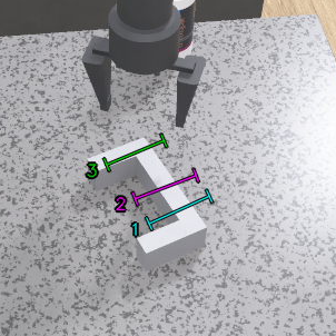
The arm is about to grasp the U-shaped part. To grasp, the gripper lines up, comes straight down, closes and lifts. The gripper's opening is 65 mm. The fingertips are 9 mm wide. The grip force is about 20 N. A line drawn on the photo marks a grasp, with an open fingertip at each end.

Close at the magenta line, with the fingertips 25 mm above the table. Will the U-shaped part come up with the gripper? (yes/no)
yes
